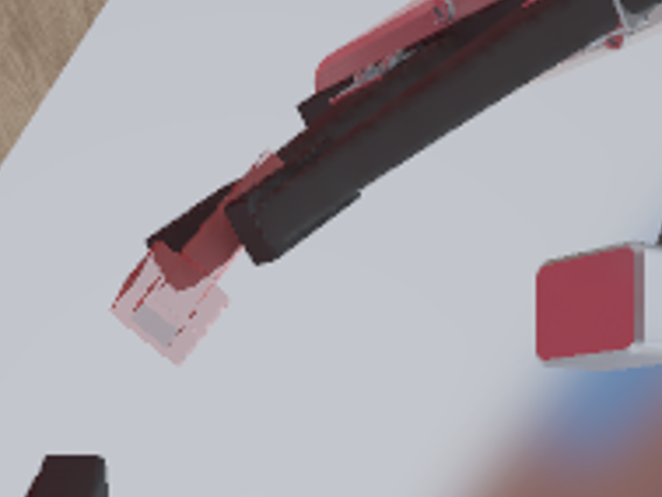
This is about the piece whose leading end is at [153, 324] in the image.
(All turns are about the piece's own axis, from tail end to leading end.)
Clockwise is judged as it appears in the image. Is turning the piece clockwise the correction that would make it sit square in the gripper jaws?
yes
